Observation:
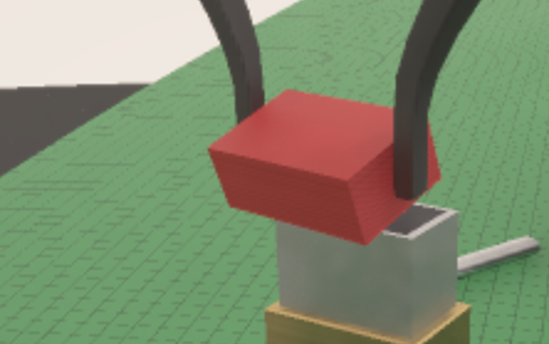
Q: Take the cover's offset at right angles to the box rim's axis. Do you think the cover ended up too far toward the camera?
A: Yes
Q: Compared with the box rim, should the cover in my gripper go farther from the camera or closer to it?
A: It should go farther from the camera.
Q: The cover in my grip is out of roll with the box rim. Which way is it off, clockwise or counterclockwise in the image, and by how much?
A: Clockwise, by 10°.
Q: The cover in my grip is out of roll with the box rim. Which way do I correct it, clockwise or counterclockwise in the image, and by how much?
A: Counterclockwise, by 10°.
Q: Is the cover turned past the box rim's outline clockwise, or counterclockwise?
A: clockwise
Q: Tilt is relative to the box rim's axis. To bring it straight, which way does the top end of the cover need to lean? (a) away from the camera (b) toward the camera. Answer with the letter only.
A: a
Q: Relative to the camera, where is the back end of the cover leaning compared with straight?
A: Toward the camera
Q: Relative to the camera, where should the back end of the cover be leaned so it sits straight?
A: Away from the camera
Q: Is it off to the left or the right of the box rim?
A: left
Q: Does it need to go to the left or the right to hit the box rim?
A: right
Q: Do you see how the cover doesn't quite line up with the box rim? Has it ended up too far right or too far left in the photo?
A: It's ended up too far left.
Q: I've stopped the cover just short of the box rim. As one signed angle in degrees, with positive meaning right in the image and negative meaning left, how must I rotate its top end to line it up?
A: 13°
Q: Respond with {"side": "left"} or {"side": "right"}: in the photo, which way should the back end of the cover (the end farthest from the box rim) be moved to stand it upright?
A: {"side": "right"}
